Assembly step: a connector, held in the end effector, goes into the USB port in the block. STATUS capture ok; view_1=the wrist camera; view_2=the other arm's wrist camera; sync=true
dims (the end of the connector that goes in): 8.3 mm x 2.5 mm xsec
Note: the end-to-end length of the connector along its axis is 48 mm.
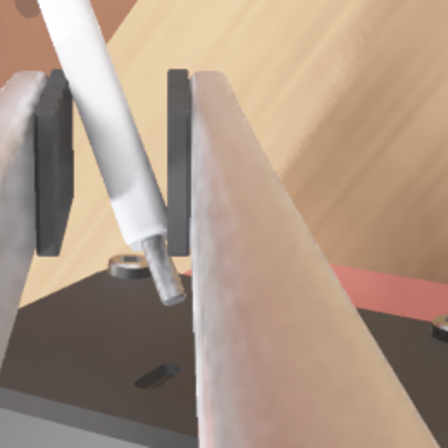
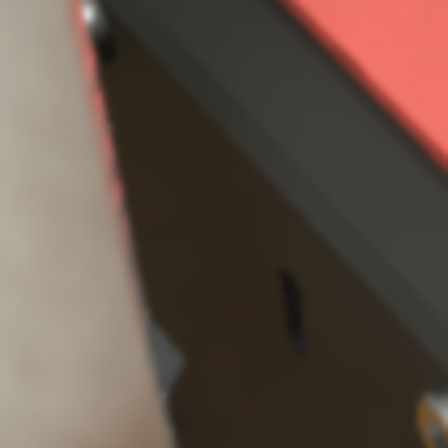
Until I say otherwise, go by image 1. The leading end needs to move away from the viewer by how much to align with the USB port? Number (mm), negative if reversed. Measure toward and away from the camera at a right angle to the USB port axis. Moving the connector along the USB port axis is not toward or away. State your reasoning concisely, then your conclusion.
Image 1: leading end at (175, 301), USB port at (158, 376)
Image 2: leading end at (145, 325), USB port at (294, 314)
Let g be the gap along the axis, d the offset away from image 1's camera, and s the offset to the right in image 1
s ≈ 1.4 mm
In image 1 it looks 7.8 mm out along the axis: 0.94 g + 0.35 d = 7.8
In image 2 it looks -4.1 mm across the axis (down is positive): 0.9 d - 0.43 s = -4.1
Solving: g = 9.7 mm, d = -3.9 mm
Answer: 3.9
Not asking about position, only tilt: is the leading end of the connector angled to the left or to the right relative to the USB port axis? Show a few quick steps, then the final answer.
Leading end at (175, 301)
30 mm back along its center line: (82, 50)
If it were straight, that would be at (189, 24)
The difference has a component of 109.1 px to the left
At about 9.09 px/mm, that's 109.1 / 9.09 = 12.0 mm
Its rear end leans asin(12.0 / 30) = 24° that way, so its leading end points to the right
Answer: right
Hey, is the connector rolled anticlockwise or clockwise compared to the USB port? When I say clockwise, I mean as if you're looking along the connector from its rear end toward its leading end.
anticlockwise
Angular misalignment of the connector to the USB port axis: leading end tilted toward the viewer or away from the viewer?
toward
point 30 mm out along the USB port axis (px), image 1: (172, 110)
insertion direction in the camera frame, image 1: [-0.05, 0.99, 0.09]
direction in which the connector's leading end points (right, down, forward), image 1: [0.35, 0.90, -0.26]
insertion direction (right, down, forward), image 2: [0.82, -0.45, 0.36]
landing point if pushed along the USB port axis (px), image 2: (268, 261)
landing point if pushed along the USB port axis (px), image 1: (170, 389)
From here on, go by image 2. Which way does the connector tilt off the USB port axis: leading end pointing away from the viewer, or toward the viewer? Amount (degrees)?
14° away
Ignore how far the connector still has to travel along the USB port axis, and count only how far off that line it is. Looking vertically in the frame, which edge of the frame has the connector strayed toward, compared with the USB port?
The top edge
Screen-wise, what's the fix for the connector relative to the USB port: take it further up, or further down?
Take it further down on the screen.
